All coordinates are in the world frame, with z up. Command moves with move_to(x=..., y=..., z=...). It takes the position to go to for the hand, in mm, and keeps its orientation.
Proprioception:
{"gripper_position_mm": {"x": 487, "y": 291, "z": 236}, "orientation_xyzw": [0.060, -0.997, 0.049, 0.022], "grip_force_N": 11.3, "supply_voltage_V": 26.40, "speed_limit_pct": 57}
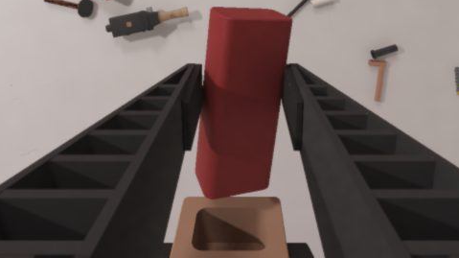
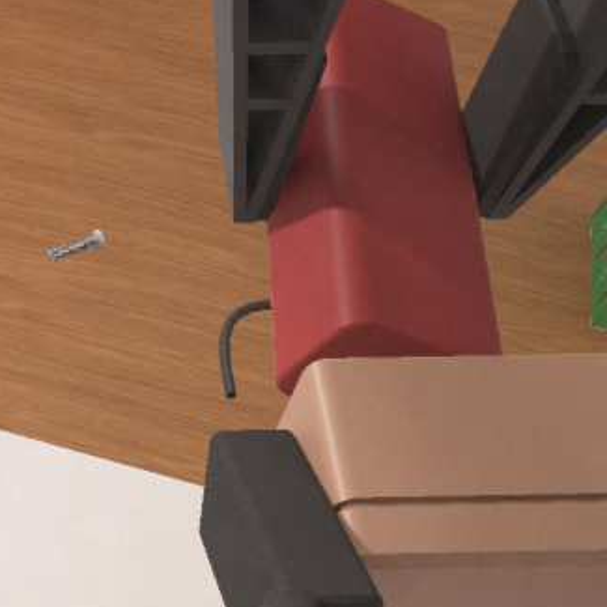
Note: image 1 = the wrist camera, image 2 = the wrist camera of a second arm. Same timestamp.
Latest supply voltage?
26.40 V
